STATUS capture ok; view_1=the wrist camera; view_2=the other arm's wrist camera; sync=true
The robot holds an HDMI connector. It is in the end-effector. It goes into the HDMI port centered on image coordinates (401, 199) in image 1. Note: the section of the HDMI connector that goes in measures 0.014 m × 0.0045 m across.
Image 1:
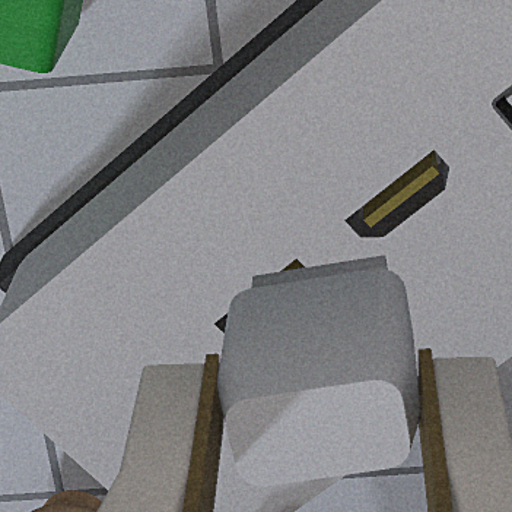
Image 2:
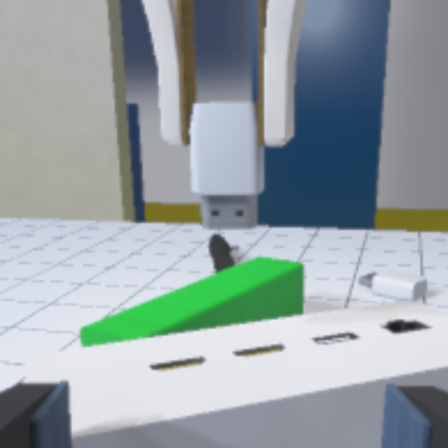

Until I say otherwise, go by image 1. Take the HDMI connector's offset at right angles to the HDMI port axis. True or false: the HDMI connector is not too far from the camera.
True

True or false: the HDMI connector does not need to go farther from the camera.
False

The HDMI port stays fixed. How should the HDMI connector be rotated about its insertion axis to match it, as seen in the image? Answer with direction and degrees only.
counterclockwise 31 degrees

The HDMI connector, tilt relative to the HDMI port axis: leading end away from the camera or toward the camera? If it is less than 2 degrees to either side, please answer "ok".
ok

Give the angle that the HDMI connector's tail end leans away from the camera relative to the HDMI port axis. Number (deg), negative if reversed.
-1

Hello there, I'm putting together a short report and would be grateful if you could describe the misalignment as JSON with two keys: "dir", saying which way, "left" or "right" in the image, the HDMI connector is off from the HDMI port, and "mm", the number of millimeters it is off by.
{"dir": "left", "mm": 9.5}

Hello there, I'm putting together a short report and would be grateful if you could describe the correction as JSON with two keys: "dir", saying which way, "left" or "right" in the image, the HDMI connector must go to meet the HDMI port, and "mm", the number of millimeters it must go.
{"dir": "right", "mm": 9.5}
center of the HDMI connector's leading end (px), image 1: (322, 283)
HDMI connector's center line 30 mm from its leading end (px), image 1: (318, 432)
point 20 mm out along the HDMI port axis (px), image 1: (409, 269)
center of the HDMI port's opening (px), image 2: (260, 350)
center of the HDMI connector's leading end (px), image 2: (228, 228)
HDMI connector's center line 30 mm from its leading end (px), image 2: (227, 103)
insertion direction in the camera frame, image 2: [0.02, 0.93, 0.36]
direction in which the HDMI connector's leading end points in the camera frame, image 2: [0.02, 0.94, 0.34]
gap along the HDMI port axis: 31.3 mm
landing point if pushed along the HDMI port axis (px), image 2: (230, 341)
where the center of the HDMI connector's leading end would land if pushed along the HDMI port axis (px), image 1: (323, 171)

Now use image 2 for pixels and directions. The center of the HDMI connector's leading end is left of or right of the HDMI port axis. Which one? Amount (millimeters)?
left, 8.0 mm

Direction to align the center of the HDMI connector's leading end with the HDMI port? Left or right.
right

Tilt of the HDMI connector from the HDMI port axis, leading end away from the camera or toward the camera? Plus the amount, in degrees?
toward, 1 degree

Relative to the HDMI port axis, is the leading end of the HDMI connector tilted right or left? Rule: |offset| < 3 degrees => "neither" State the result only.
neither
